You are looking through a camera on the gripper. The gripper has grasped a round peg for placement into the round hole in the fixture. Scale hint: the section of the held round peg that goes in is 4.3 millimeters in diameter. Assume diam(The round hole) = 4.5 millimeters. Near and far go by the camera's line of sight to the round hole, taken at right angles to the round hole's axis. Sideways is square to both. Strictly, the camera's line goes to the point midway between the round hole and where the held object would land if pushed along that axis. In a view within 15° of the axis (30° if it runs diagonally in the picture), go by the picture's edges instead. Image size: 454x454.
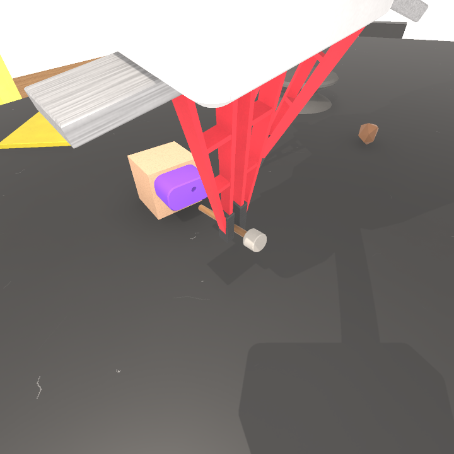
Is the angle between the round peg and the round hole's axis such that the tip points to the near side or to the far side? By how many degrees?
Far side, 5°

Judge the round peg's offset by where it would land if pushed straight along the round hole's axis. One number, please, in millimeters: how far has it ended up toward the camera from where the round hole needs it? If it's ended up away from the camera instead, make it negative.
+3.7 mm

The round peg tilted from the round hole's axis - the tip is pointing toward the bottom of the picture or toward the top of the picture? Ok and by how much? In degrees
Down, 7°

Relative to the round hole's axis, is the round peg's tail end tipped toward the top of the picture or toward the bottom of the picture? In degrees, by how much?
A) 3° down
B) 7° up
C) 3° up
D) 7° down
B
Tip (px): (200, 207)
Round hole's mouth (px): (194, 189)
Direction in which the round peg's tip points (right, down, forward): [-0.64, -0.40, 0.65]
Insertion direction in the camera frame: [-0.61, -0.53, 0.59]
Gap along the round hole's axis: 20.8 mm
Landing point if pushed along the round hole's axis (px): (185, 193)
